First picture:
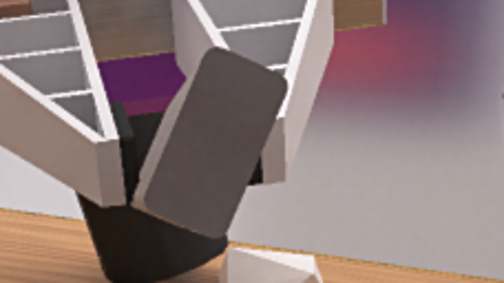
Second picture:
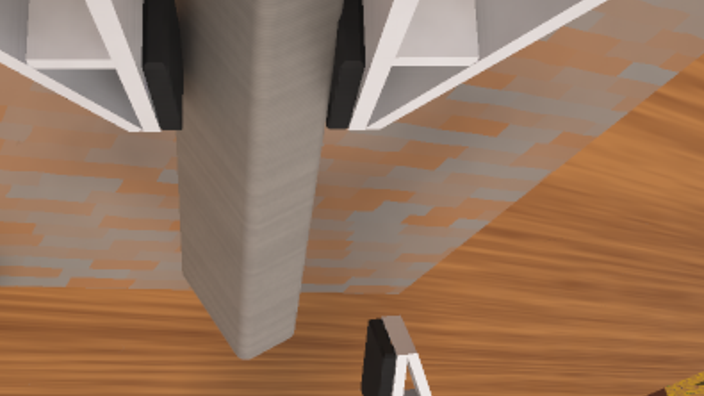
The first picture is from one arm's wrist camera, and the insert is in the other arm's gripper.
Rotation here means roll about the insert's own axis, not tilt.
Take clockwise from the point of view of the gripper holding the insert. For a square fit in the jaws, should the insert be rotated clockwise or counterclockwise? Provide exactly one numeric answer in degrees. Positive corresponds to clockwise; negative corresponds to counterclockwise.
31
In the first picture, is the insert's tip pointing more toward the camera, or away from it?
toward
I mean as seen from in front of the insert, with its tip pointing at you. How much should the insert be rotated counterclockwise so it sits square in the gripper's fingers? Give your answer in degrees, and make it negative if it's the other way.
31
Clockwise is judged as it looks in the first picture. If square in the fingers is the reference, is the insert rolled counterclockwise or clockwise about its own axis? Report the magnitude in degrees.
clockwise, 31 degrees
